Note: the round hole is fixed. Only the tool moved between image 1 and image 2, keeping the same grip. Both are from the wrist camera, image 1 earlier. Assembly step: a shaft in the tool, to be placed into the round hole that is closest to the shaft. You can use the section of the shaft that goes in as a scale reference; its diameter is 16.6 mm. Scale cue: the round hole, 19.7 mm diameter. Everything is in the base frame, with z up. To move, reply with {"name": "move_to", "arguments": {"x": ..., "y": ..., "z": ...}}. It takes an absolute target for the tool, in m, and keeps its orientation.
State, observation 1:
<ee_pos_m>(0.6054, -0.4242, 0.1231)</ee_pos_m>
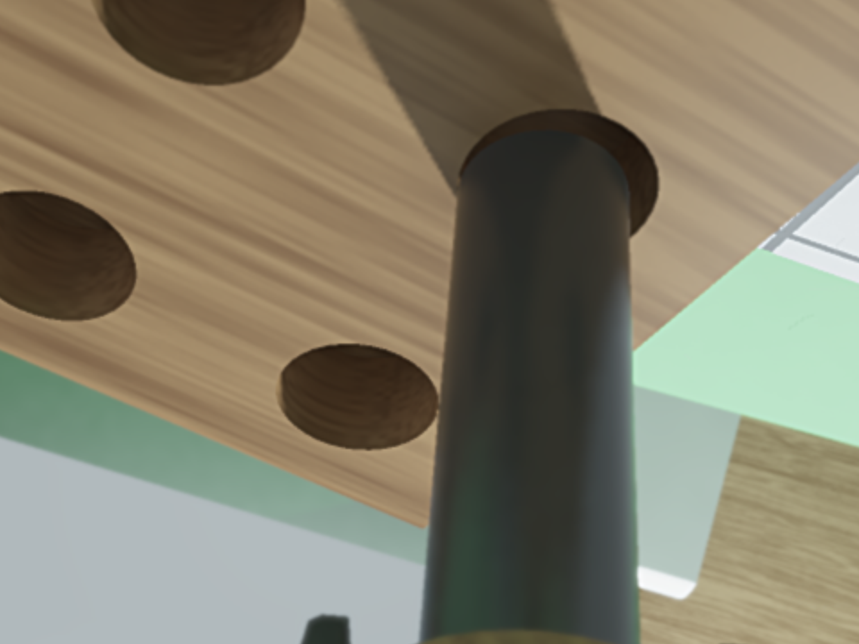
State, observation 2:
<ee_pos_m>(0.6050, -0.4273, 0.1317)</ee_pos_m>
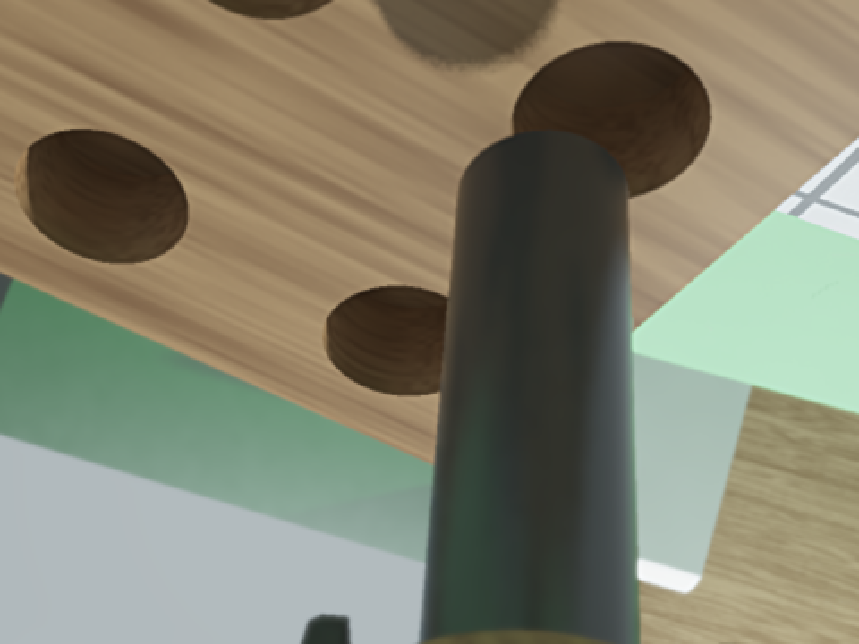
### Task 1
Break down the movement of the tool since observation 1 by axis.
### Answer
(-0.0004, -0.0031, 0.0086)
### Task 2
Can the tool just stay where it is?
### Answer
{"name": "move_to", "arguments": {"x": 0.6050, "y": -0.4273, "z": 0.1317}}
